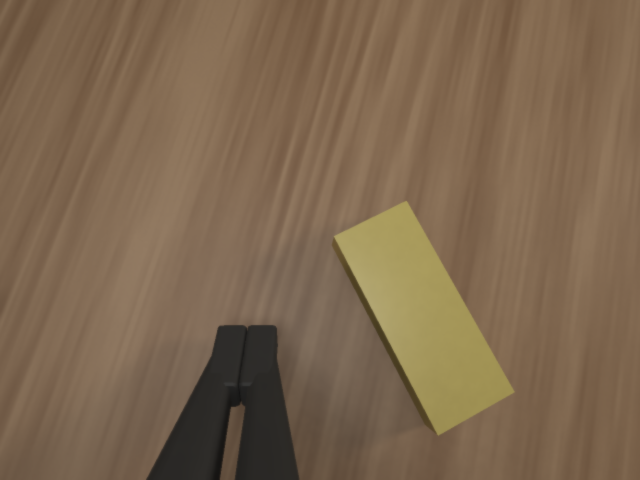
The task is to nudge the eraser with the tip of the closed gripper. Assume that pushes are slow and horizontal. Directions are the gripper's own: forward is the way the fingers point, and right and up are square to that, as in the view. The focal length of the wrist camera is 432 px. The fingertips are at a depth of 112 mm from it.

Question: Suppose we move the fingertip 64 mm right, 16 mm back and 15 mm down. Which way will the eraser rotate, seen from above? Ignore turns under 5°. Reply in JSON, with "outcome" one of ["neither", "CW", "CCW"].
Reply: {"outcome": "CCW"}

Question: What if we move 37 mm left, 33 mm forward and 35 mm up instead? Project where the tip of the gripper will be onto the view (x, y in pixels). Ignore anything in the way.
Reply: (115, 154)

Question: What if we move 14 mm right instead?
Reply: (301, 335)

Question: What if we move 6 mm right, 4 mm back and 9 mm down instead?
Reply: (274, 370)
